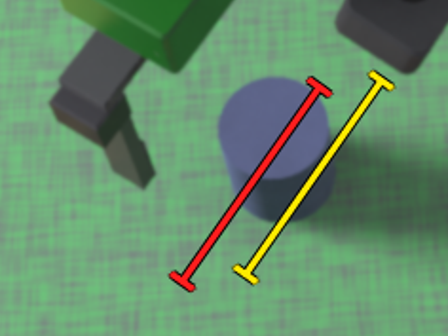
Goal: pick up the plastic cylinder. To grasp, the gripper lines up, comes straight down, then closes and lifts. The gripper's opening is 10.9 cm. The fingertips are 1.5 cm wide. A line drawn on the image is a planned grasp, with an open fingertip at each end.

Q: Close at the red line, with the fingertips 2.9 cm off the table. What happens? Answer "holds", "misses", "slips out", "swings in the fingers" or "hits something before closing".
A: holds
